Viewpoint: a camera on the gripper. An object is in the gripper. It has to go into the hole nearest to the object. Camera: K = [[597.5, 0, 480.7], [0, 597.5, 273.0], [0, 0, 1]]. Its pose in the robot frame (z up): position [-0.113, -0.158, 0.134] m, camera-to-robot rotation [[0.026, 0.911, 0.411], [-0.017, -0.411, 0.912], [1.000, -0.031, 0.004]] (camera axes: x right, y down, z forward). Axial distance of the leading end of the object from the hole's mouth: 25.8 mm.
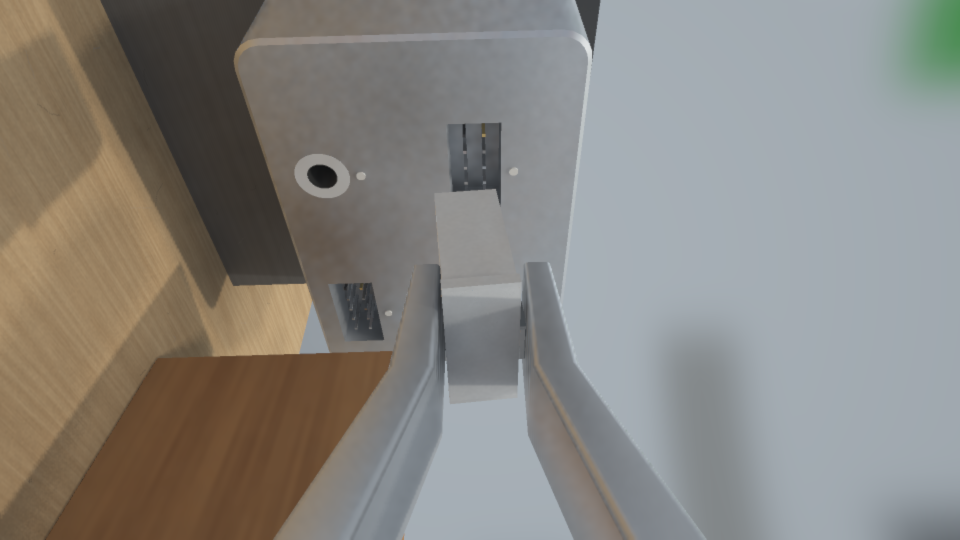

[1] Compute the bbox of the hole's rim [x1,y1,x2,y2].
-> [445, 122, 501, 215]
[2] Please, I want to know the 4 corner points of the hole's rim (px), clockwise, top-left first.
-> (445, 124), (501, 122), (500, 213), (452, 215)
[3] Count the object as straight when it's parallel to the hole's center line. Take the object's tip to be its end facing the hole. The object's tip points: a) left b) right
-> a
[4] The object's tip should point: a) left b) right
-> b
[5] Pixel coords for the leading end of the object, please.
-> (466, 244)
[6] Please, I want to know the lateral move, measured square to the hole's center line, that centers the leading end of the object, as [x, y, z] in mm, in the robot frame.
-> [2.0, 0.8, 1.9]
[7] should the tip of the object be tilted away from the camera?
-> no
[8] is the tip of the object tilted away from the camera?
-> yes
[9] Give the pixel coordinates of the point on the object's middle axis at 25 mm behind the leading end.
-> (481, 339)
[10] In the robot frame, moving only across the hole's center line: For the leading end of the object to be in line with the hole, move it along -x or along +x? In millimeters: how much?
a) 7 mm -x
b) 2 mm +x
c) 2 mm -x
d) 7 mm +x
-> b
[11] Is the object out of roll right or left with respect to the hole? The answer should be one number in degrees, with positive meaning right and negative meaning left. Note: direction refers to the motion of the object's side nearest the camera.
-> 1
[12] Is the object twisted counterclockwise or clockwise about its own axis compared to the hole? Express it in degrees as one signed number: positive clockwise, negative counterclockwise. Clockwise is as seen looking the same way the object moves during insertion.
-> 1
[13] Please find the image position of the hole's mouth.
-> (475, 172)
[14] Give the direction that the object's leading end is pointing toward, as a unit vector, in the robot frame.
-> [-0.26, 0.96, -0.09]
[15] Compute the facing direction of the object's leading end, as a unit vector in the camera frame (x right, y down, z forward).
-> [-0.11, -0.63, 0.77]
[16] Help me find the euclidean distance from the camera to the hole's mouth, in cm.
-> 13.4 cm
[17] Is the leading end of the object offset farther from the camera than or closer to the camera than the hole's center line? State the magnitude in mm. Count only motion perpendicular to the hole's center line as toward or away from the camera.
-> closer, 2 mm
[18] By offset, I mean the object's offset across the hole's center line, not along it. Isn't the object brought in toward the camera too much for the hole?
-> Yes
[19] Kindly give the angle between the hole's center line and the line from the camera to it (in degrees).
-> 36°
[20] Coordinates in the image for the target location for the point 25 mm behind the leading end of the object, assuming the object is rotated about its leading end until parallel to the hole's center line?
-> (468, 351)
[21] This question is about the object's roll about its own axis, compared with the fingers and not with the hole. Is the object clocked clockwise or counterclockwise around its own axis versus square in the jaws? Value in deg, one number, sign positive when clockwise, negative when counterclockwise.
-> 0
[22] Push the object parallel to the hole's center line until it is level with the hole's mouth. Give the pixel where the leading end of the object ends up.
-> (465, 164)
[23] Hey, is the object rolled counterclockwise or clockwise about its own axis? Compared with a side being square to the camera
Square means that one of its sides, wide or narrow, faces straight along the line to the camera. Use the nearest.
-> clockwise
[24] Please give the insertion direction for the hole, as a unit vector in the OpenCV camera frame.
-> [-0.03, -0.72, 0.70]
